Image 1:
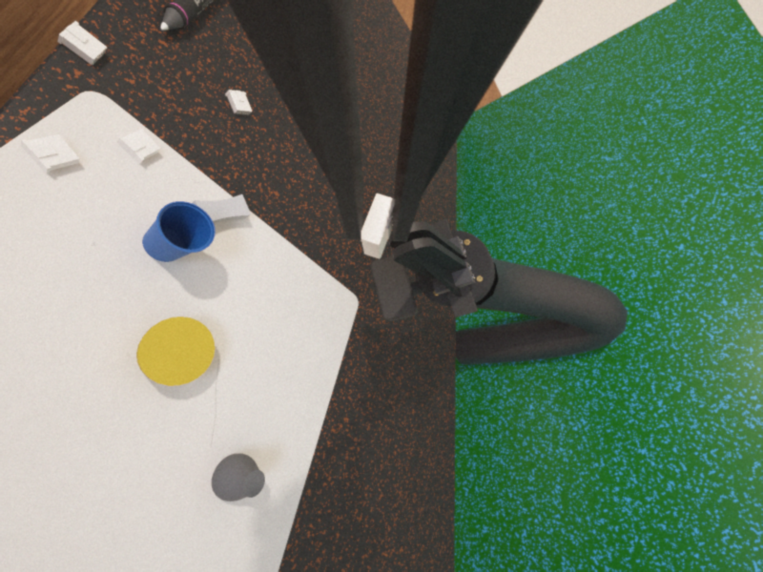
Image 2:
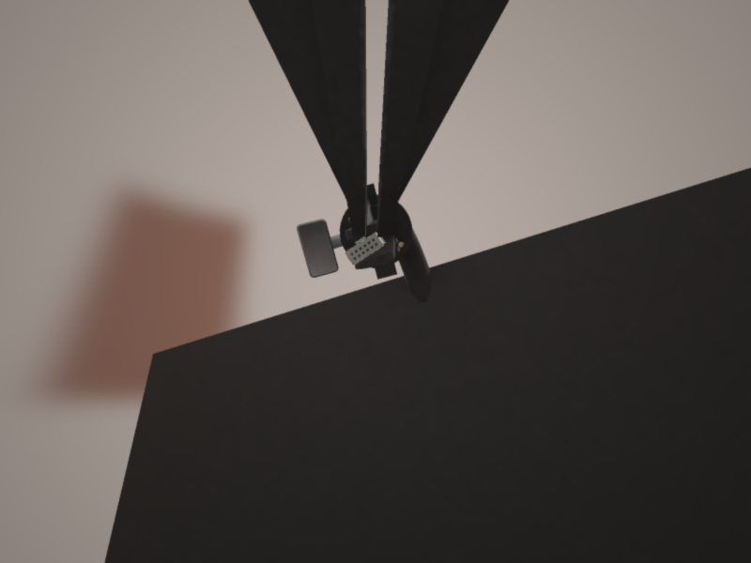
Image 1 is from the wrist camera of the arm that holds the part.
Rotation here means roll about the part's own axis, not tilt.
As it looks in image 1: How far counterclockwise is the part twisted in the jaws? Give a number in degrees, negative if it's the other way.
-18.7
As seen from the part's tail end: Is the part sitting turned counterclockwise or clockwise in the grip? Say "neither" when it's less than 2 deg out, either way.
Clockwise
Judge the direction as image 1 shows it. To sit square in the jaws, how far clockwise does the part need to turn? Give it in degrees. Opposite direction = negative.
-18.7
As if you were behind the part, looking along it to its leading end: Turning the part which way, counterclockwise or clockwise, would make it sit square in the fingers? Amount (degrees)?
Counterclockwise, 18.7 deg
